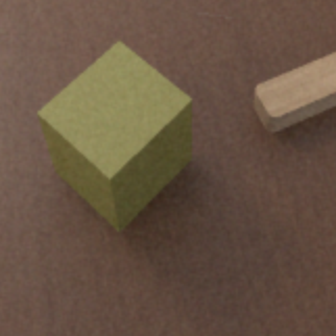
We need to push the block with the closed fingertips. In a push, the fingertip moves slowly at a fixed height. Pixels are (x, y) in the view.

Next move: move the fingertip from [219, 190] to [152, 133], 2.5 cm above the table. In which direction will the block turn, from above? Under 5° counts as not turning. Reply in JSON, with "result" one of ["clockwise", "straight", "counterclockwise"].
{"result": "counterclockwise"}
